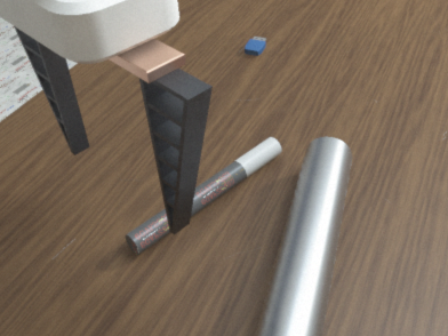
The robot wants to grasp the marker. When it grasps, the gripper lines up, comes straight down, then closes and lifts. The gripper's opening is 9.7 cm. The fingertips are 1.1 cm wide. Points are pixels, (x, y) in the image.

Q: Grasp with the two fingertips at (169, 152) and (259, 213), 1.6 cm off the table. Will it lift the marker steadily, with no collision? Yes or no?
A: No
